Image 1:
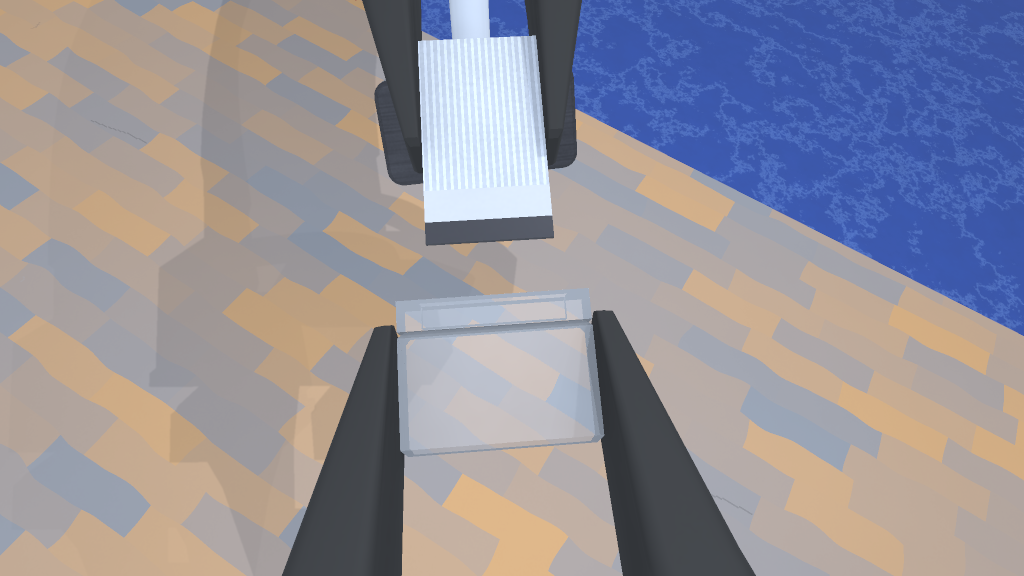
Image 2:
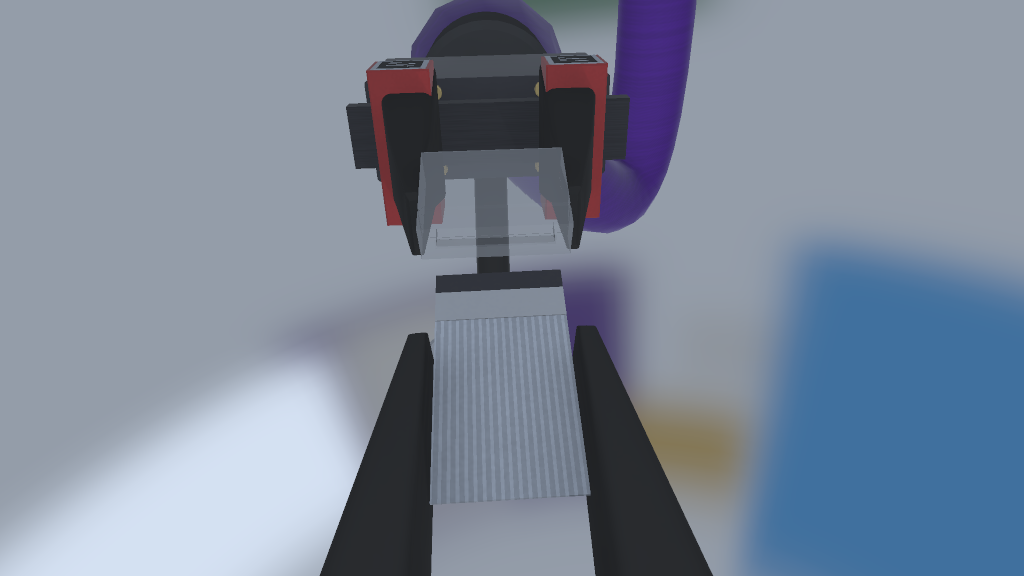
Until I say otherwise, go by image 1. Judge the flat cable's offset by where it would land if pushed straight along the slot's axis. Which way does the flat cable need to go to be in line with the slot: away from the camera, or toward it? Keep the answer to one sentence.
It needs to go toward the camera.
